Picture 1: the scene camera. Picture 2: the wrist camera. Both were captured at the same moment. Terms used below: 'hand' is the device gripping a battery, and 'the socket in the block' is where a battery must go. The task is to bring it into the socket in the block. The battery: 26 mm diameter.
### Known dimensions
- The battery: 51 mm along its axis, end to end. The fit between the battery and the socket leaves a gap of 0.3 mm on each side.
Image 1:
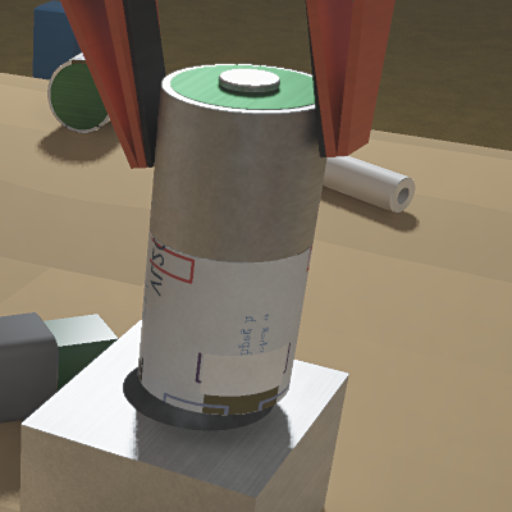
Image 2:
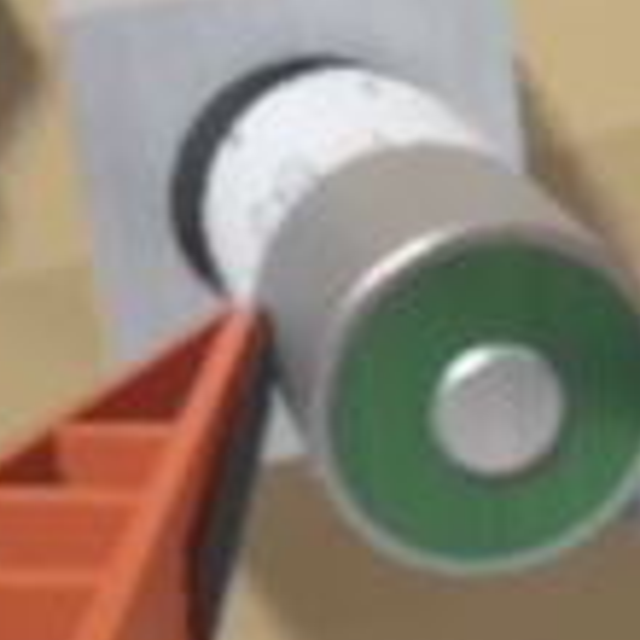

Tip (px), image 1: (212, 377)
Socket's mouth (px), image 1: (197, 391)
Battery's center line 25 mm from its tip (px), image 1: (229, 242)
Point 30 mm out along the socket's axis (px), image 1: (215, 229)
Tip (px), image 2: (346, 206)
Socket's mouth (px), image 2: (310, 195)
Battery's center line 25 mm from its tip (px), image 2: (409, 291)
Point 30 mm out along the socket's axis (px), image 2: (377, 294)
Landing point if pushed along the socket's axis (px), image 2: (338, 196)
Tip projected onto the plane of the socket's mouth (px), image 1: (210, 396)
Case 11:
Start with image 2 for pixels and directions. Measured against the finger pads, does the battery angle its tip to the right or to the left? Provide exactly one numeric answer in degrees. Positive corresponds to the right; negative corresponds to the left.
-15
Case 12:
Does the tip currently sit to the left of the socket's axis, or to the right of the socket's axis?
Right
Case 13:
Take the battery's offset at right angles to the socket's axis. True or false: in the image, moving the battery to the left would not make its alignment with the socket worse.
True
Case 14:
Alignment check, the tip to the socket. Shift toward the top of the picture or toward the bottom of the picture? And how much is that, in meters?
0.0003 m up
